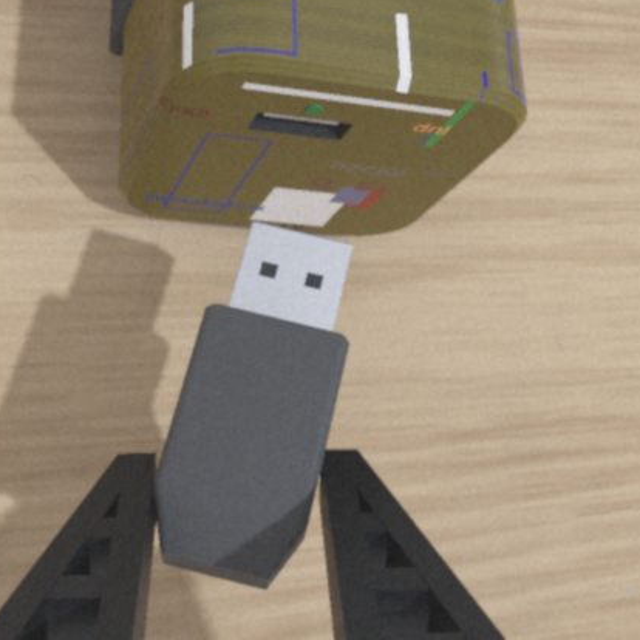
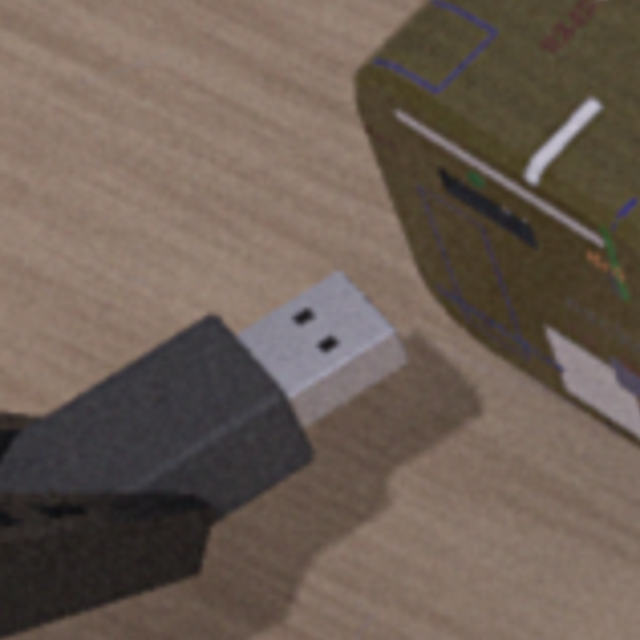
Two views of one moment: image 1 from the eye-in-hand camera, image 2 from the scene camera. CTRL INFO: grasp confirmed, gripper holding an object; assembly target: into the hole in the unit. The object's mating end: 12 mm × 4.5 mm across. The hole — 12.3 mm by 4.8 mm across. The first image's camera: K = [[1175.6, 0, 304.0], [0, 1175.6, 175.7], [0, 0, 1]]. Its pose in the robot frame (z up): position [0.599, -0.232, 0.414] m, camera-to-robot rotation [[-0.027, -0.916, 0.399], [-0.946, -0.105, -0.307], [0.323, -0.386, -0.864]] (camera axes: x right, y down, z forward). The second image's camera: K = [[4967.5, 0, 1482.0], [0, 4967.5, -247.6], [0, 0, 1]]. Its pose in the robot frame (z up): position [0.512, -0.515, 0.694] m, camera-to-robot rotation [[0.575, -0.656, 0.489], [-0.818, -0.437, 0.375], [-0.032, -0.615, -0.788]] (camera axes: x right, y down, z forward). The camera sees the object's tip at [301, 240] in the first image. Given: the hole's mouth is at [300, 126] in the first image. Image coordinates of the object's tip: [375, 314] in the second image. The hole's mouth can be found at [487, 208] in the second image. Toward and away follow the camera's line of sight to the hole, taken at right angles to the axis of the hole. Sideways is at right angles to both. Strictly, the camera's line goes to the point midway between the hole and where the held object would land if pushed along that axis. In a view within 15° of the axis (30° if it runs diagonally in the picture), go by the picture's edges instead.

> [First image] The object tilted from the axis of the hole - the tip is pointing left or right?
Right

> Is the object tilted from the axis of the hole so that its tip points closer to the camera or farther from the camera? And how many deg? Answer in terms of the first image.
Farther, 6.1 deg

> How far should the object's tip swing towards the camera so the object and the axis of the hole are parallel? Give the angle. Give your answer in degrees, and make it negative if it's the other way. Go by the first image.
+6.1

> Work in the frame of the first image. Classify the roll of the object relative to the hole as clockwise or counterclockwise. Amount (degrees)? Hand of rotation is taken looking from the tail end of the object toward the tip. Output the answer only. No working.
Counterclockwise, 16.0 deg

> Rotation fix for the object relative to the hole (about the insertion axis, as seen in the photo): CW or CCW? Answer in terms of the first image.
CW
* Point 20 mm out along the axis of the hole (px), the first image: [304, 281]
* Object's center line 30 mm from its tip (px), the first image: [236, 489]
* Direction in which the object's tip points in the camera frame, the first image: [0.23, -0.85, 0.48]
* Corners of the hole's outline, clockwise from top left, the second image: [435, 164], [530, 224], [539, 252], [445, 192]
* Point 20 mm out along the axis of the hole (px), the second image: [345, 356]
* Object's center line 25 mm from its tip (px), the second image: [145, 460]
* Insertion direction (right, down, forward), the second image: [0.57, -0.66, 0.49]
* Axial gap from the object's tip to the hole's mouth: 15.2 mm
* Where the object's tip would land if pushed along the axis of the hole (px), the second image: [483, 202]
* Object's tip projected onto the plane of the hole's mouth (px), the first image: [298, 124]
